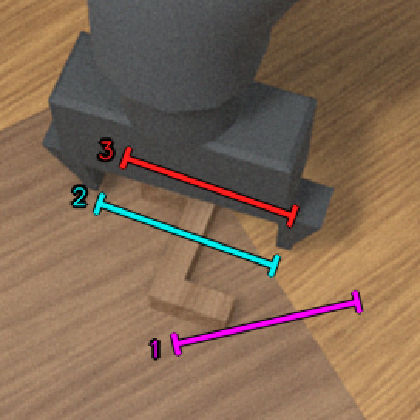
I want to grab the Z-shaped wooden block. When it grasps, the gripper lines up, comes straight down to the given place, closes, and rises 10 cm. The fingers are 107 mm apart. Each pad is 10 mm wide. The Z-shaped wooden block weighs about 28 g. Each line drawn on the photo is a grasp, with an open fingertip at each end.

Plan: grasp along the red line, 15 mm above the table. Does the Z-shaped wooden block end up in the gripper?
Yes.
